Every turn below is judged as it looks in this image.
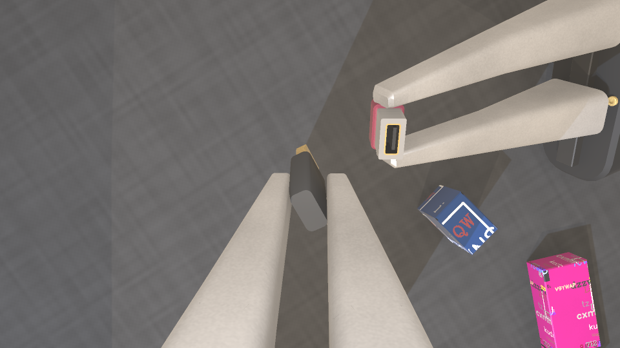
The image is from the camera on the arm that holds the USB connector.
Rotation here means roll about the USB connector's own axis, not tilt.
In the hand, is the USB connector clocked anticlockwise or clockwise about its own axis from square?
Anticlockwise
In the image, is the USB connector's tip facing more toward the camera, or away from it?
Away
